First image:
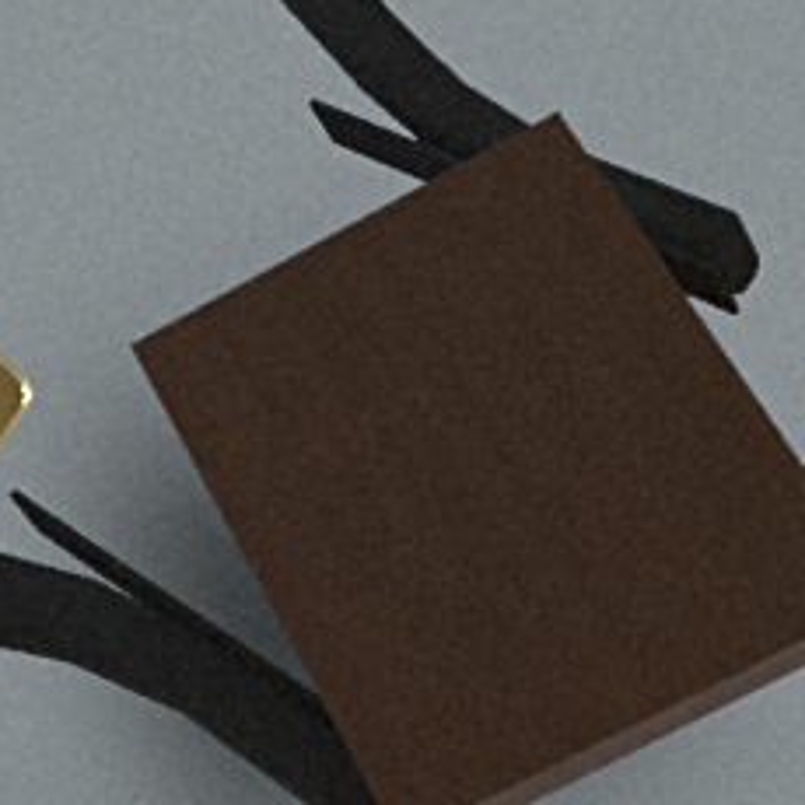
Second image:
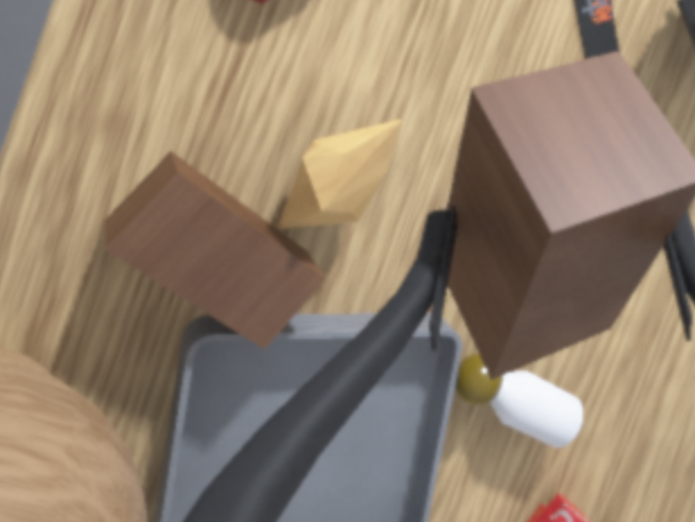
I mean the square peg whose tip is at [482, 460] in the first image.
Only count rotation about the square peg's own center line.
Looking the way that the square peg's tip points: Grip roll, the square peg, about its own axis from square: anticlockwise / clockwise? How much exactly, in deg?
26.0° anticlockwise
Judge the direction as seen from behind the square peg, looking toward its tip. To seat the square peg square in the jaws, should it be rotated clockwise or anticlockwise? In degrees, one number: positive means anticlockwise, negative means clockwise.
-26.0
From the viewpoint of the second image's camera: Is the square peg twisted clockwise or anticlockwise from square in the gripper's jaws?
Anticlockwise
